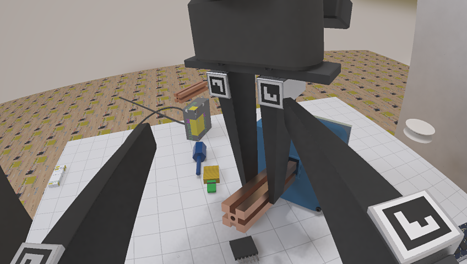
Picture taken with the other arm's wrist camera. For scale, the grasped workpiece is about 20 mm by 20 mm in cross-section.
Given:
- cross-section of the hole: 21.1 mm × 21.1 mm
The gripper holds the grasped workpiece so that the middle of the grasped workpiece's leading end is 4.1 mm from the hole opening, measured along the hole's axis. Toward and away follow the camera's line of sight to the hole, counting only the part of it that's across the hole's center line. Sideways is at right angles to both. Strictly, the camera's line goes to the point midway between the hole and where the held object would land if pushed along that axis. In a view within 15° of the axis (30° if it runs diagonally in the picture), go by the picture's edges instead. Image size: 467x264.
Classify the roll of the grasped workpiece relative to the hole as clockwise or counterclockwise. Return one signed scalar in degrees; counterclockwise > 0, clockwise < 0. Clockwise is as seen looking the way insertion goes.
5
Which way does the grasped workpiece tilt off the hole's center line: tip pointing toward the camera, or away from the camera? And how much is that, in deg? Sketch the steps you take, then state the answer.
Tip at [286, 169]
50 mm back along its center line: [261, 193]
If it were straight, that would be at [260, 199]
The difference has a component of 5.1 px toward the camera
At about 0.74 px/mm, that's 5.1 / 0.74 = 6.9 mm
Its back end leans asin(6.9 / 50) = 8° that way, so its tip points away from the camera
Answer: 8° away
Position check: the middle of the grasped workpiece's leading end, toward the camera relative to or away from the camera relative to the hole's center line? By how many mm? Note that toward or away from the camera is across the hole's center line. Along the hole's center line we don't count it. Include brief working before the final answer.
Tip at [286, 169], hole at [288, 165]
Gap along the axis ≈ 4.1 mm
Pushed straight in, it lands at [288, 167]
Its miss has a component of 1.3 px away from the camera
Scale that way ≈ 0.74 px/mm
Offset = 1.3 / 0.74 = 1.8 mm
Answer: 1.8 mm away
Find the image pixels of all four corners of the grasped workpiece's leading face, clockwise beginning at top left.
[277, 157], [296, 162], [295, 180], [277, 175]
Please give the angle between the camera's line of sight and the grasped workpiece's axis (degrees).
35
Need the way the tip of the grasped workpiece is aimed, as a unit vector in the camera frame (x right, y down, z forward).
[0.58, -0.29, 0.76]
